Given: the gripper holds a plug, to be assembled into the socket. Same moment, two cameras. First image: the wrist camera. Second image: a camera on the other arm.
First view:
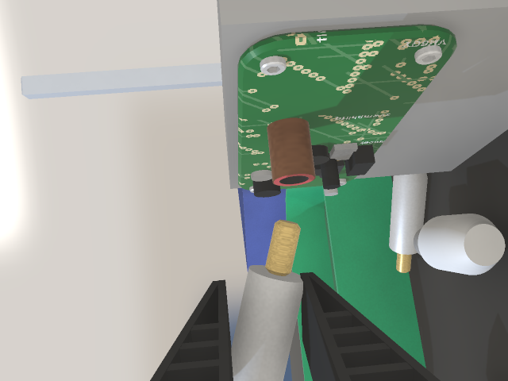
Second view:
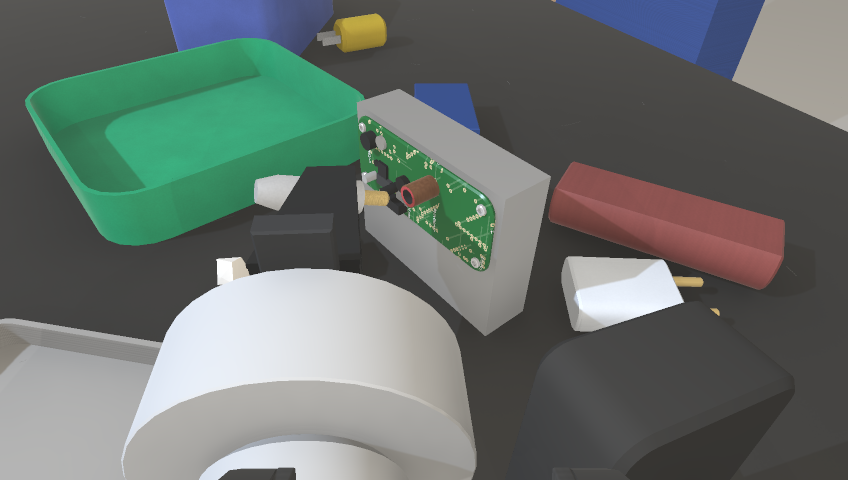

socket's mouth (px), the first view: [294, 180]
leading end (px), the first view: [288, 221]
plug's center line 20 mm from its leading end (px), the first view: [268, 315]
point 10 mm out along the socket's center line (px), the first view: [299, 227]
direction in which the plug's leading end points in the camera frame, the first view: [0.21, -0.98, -0.06]
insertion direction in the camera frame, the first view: [-0.09, -0.96, 0.26]
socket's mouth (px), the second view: [407, 196]
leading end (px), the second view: [387, 198]
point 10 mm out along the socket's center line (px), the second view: [386, 206]
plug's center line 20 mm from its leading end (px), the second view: [335, 195]
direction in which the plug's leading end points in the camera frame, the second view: [0.90, 0.02, 0.44]
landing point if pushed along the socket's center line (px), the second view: [405, 190]
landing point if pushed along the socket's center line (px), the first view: [284, 182]

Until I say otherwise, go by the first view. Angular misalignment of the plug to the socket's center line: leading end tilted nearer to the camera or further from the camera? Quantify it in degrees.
17° nearer

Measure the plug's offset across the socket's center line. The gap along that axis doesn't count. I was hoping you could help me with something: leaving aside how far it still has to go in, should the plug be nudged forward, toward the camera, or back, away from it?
forward

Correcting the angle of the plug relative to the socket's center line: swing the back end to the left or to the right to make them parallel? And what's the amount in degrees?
19° right

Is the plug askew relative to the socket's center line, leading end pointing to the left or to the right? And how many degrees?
19° right

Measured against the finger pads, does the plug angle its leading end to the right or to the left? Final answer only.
right

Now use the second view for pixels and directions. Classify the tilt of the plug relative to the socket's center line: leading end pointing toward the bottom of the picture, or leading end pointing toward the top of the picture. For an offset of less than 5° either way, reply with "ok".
down

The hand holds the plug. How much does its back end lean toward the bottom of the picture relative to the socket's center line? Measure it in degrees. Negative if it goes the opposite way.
-25
